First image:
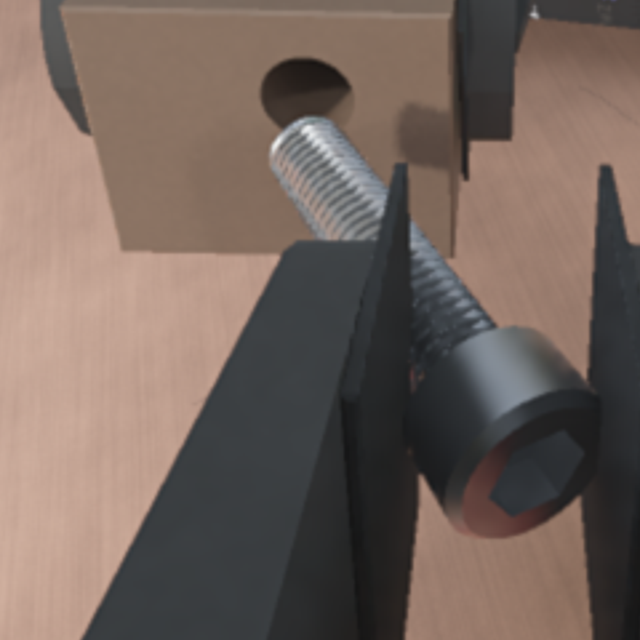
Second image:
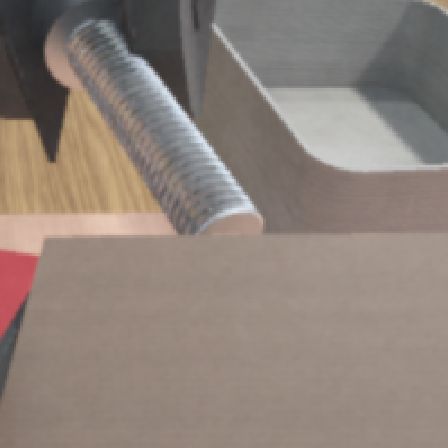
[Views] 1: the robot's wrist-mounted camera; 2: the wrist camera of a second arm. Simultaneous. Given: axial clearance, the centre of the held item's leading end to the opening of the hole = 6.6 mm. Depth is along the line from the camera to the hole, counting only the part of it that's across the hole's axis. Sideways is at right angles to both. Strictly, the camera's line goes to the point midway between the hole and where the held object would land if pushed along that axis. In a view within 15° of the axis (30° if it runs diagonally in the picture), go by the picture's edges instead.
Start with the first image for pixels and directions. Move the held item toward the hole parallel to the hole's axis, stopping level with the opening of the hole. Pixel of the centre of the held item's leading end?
(322, 105)
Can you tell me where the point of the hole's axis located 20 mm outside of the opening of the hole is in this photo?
(249, 267)
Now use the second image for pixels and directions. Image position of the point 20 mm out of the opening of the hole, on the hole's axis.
(250, 115)
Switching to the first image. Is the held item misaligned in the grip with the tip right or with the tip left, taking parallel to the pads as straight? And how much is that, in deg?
left, 30°
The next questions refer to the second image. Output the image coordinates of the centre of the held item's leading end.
(229, 240)
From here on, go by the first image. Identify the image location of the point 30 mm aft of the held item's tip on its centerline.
(513, 440)
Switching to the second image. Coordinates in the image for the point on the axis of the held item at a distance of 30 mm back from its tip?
(83, 29)
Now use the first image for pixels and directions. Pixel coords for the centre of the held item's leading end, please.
(308, 151)
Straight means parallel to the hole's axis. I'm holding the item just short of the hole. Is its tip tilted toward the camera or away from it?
Away from the camera.
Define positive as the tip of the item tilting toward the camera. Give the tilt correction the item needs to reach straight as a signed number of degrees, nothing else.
12
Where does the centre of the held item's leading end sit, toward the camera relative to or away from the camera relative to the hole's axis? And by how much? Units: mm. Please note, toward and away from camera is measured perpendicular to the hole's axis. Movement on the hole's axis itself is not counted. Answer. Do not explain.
0 mm
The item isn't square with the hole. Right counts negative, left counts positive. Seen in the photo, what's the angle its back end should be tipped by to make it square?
27°
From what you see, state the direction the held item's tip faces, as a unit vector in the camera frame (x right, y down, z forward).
[-0.48, -0.46, 0.75]
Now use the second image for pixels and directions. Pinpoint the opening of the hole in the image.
(241, 307)
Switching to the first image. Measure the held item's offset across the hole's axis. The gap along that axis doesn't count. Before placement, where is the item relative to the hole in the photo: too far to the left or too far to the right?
It's too far to the right.
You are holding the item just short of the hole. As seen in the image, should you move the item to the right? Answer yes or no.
No
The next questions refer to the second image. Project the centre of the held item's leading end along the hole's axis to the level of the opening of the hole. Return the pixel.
(224, 313)
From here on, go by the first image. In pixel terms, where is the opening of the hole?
(307, 98)
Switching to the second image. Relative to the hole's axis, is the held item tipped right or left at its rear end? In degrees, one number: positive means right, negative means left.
-30
